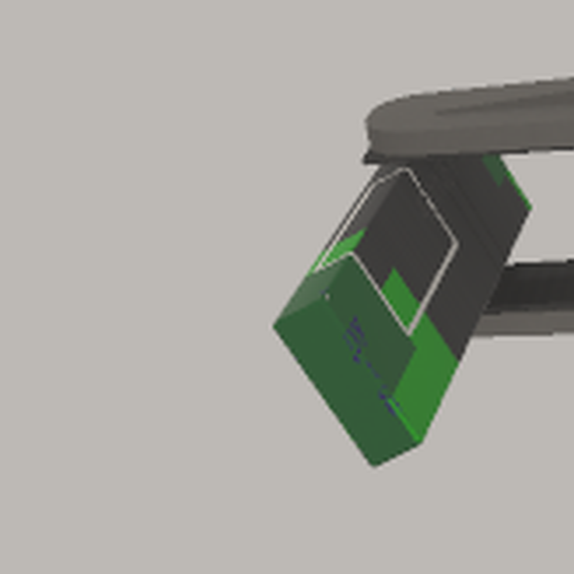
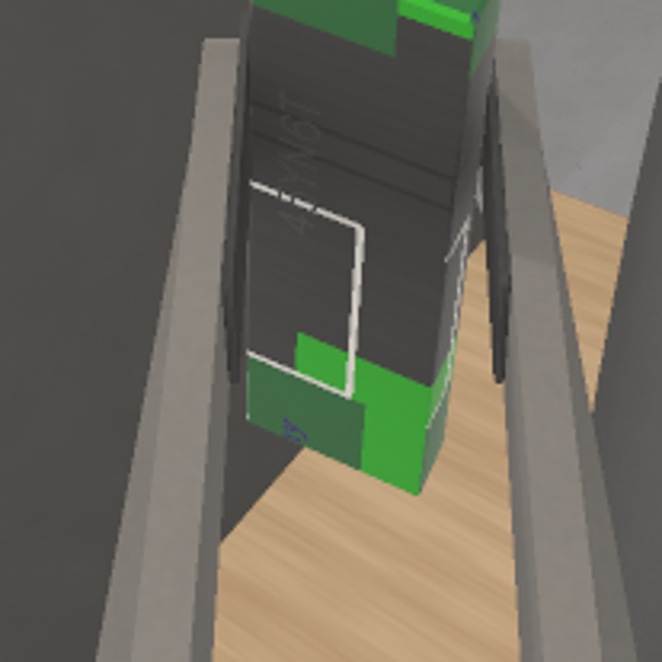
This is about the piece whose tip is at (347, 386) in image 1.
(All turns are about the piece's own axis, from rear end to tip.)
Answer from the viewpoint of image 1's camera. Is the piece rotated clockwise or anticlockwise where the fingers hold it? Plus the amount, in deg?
anticlockwise, 24 degrees
